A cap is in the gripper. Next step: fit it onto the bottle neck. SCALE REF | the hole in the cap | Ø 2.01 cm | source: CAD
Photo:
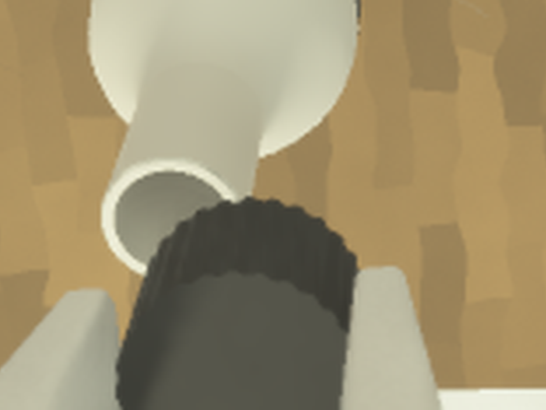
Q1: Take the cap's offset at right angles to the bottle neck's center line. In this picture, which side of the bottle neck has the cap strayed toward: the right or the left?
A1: It has strayed toward the right.

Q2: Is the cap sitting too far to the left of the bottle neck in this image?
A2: No

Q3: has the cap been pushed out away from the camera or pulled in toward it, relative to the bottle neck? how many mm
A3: pulled in toward the camera, 7.1 mm

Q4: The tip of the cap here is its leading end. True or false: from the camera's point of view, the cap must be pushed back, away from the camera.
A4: True

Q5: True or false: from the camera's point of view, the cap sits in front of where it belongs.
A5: True

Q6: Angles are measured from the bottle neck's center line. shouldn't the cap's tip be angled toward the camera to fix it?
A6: yes

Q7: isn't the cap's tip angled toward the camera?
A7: no
